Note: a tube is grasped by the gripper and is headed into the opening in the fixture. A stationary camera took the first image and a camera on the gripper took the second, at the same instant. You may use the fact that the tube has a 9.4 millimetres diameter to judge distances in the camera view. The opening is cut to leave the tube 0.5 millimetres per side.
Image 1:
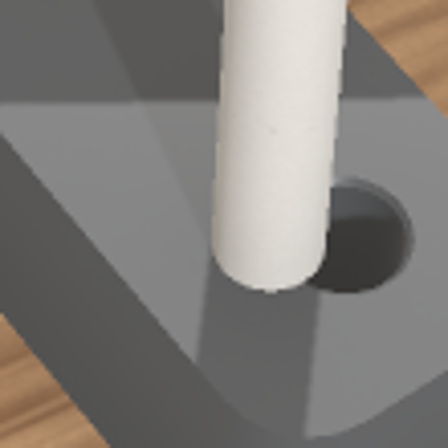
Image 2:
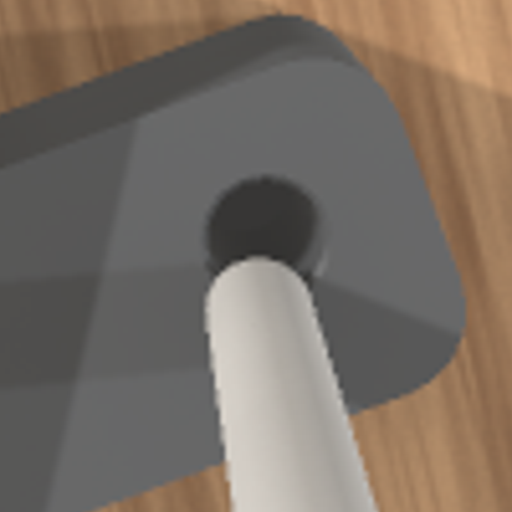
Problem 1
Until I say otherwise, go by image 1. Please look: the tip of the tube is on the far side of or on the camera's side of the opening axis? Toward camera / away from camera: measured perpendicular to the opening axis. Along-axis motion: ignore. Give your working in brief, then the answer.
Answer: Image 1: tip at [268, 242], opening at [343, 235]
Image 2: tip at [259, 311], opening at [266, 239]
Let g be the gap along the axis, d the offset away from image 1's camera, and s the offset to the right in image 1
s ≈ -6.1 mm
In image 1 it looks -1.4 mm out along the axis: 0.53 g + 0.85 d + 0.01 s = -1.4
In image 2 it looks 5.5 mm out along the axis: 0.24 g - 0.68 d - 0.69 s = 5.5
Solving: g = 0.3 mm, d = -1.8 mm
So: camera's side
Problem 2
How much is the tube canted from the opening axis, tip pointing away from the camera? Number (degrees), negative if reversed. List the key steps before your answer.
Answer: If it were straight, the tube would be seen about 32° from end-on
It's seen about 34° from end-on
Its back end leans 34 - 32 = 2° away from the camera, so its tip points towards the camera
So: -2
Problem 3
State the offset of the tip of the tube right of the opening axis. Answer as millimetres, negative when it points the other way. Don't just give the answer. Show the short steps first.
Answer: Tip at [268, 242], opening at [343, 235]
Gap along the axis ≈ 0.3 mm
Pushed straight in, it lands at [268, 244]
Its miss has a component of 74.3 px left
Scale that way ≈ 12.18 px/mm
Offset = 74.3 / 12.18 = 6.1 mm
So: -6.1
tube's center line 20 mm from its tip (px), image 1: [278, 101]
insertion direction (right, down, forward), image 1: [0.03, 0.61, 0.79]
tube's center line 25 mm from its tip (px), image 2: [277, 391]
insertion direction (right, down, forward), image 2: [0.01, -0.05, 1.00]
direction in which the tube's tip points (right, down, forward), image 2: [0.05, -0.04, 1.00]
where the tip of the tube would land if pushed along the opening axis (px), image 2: [258, 310]
